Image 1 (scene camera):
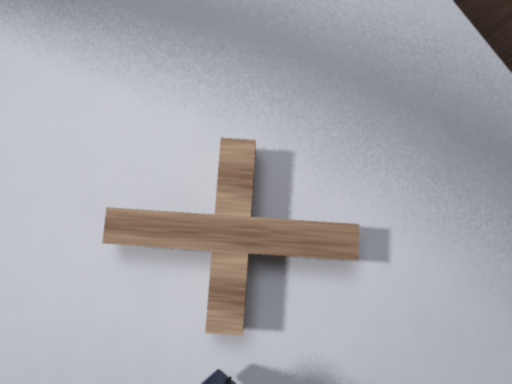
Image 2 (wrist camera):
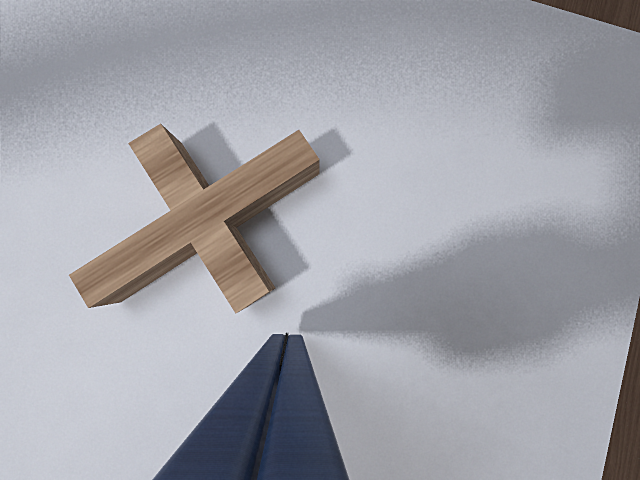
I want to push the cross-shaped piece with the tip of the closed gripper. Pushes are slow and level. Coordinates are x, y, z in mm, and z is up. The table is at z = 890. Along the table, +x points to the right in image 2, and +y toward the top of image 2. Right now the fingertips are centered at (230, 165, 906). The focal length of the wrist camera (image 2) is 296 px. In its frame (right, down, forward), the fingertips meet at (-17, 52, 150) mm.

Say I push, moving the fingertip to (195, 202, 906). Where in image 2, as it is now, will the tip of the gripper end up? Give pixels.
(220, 269)

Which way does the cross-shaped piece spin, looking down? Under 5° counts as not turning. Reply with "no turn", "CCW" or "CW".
CW
